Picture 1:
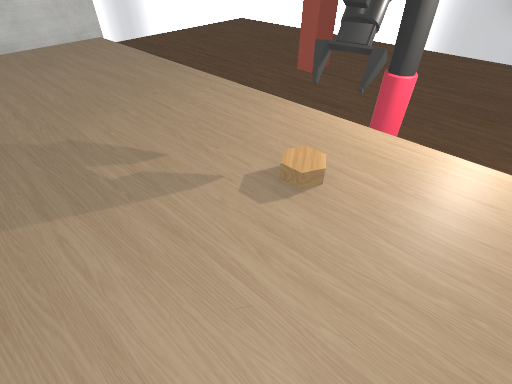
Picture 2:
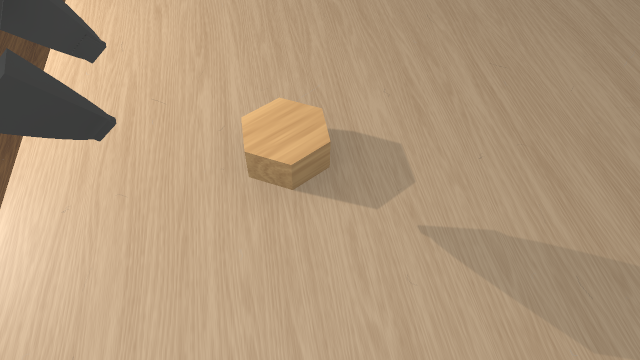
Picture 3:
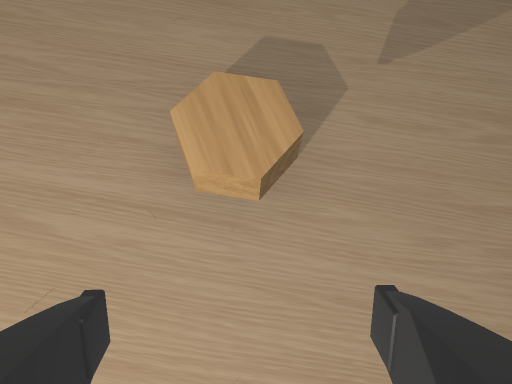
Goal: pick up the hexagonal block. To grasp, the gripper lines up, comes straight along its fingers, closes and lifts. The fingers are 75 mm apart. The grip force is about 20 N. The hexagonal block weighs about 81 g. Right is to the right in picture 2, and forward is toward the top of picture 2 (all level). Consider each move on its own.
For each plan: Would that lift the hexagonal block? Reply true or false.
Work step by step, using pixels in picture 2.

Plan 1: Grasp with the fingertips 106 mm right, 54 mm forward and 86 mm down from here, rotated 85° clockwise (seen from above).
Open fingertips: [236, 139] and [317, 114]
Their height above the table: 24 mm
Way in: a finger hits the hexagonal block at [318, 107].
Answer: false

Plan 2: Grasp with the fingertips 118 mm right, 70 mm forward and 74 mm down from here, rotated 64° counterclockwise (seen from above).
Open fingertips: [250, 101] and [336, 107]
Their height above the table: 36 mm
Way in: clear.
The fingers overlap it by 1 mm from their tips.
They meet a corner or a slope.
That's too steep for friction to hold.
Answer: false
